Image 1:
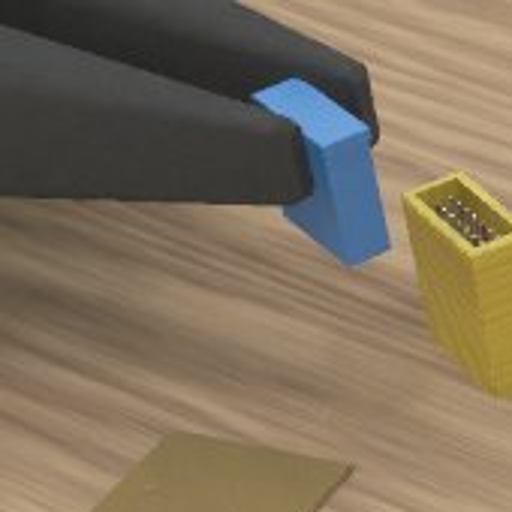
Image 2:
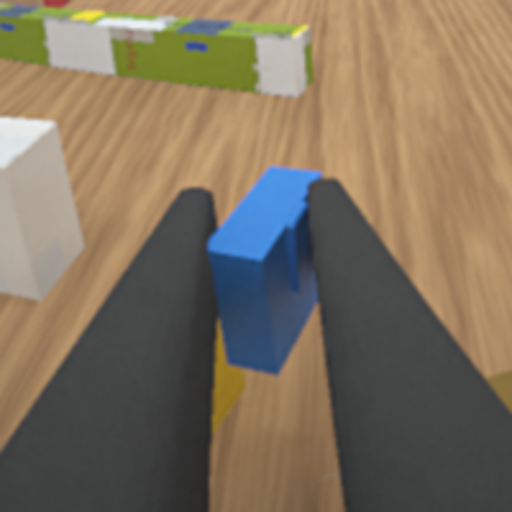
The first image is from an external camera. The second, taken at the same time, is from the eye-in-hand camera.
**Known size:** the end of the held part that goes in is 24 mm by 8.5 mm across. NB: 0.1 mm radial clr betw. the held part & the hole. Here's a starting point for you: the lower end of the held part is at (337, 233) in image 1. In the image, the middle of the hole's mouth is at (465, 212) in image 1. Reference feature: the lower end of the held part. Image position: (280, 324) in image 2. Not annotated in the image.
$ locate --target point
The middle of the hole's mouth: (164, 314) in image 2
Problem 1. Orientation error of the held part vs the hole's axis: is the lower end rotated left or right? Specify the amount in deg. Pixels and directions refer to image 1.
0°
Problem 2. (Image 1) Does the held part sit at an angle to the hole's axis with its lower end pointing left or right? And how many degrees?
0°
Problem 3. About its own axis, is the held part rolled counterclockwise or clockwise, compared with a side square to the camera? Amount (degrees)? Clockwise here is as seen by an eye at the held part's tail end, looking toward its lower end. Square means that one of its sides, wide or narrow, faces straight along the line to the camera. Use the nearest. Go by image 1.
22° counterclockwise
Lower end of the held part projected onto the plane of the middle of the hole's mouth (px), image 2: (283, 346)
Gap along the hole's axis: 5 mm
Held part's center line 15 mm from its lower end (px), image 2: (271, 254)
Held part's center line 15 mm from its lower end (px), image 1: (319, 156)
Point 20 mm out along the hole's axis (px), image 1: (446, 110)
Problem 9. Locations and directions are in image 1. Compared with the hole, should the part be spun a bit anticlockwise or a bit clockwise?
clockwise
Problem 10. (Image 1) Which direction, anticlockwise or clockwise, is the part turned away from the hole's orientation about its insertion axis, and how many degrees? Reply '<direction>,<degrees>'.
anticlockwise,4
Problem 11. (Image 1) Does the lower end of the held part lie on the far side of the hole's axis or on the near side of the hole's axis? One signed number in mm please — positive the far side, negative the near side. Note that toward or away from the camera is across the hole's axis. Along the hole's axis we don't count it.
-8
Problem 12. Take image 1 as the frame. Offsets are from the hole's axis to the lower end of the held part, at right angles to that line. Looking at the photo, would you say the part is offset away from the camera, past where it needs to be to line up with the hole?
No
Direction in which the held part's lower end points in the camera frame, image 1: [0.12, 0.75, 0.65]
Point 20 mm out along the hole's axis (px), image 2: (145, 226)
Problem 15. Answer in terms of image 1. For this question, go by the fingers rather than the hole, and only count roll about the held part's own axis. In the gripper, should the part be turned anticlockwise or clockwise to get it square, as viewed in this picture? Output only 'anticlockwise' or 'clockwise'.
anticlockwise
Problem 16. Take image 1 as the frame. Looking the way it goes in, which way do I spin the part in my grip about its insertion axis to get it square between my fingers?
Counterclockwise
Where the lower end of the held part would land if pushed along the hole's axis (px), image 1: (343, 260)
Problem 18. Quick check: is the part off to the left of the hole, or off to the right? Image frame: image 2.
It's off to the right.
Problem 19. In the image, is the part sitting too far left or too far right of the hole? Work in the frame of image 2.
Right
